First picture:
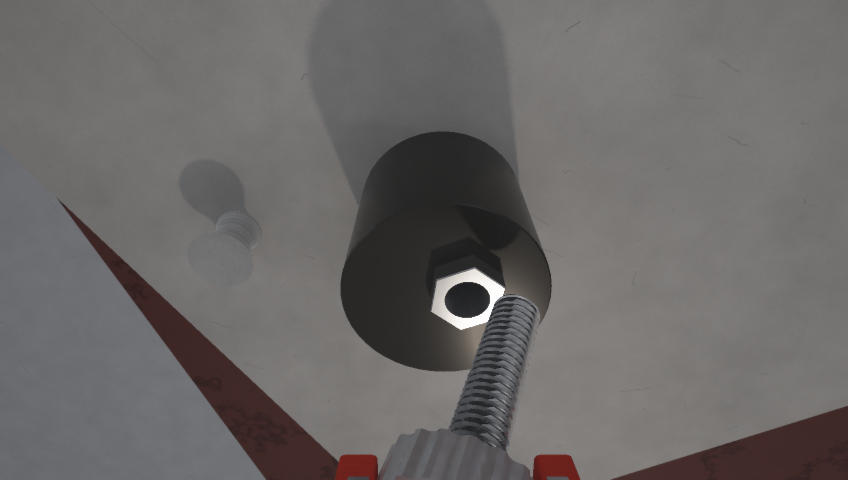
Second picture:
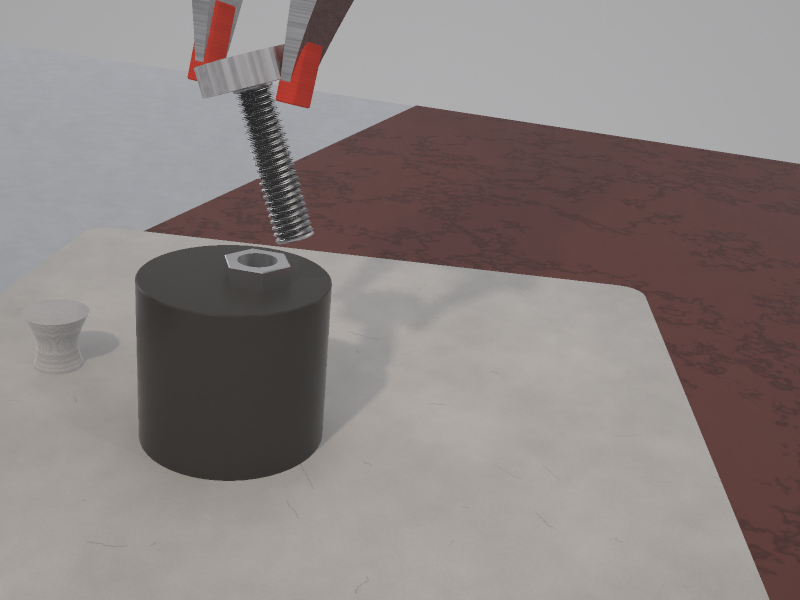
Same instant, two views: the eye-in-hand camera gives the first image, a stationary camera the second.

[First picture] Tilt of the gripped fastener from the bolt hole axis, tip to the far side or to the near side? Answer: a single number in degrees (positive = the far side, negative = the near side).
-1
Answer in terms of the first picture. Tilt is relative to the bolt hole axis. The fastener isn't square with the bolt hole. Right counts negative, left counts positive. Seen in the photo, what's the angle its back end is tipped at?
20°
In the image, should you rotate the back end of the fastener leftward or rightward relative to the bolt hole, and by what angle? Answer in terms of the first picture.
Rightward, 20°
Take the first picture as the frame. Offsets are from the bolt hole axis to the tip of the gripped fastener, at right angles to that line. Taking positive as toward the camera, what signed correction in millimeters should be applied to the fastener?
-2 mm
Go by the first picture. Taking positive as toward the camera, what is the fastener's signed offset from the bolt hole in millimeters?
+2 mm
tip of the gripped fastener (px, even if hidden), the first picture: (516,311)
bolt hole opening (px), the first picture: (467,300)
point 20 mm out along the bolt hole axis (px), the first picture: (471,339)
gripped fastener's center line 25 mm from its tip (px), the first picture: (499,368)
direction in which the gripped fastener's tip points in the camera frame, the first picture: [0.34, -0.56, 0.76]
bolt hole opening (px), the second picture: (257,260)
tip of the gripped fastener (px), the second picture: (295,238)
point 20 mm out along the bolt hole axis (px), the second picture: (258,212)
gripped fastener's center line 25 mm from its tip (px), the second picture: (278,177)
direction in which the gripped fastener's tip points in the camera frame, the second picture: [0.24, 0.94, 0.25]
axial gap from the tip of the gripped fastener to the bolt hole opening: 12 mm
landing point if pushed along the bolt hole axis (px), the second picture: (294,267)
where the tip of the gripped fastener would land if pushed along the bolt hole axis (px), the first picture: (511,289)
